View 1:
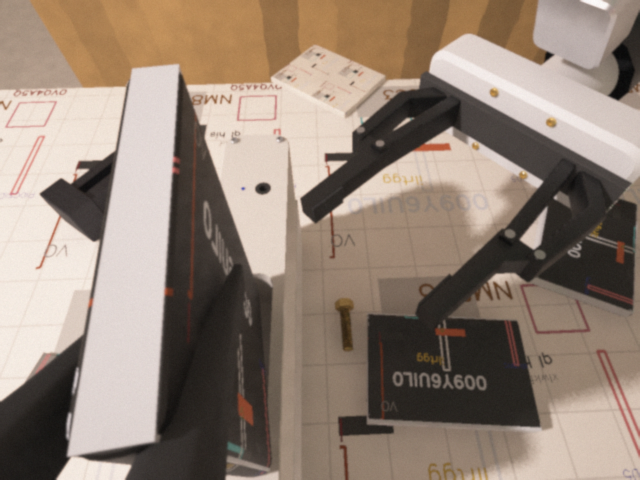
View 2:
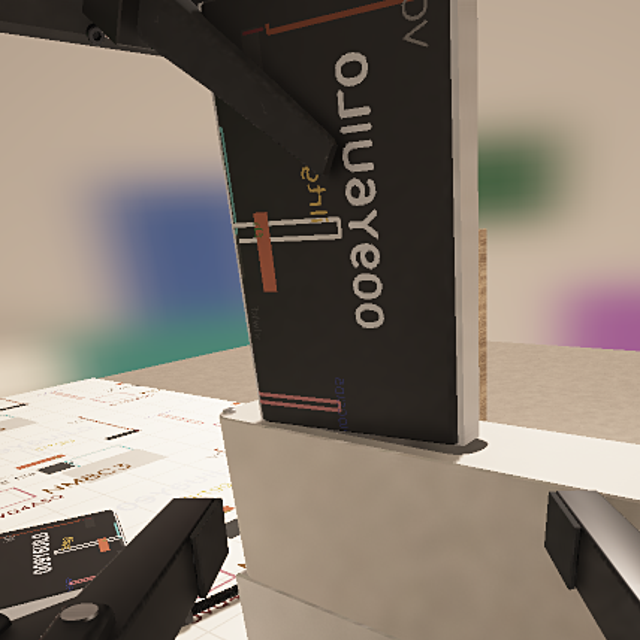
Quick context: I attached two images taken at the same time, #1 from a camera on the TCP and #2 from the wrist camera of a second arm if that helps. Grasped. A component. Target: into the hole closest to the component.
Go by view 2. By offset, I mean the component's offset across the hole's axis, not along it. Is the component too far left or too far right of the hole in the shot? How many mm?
Left, 3.3 mm
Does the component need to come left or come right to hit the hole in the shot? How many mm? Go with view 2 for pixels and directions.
Right, 3.3 mm
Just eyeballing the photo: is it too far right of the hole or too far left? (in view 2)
It's too far left.
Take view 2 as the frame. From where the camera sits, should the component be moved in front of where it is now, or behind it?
in front
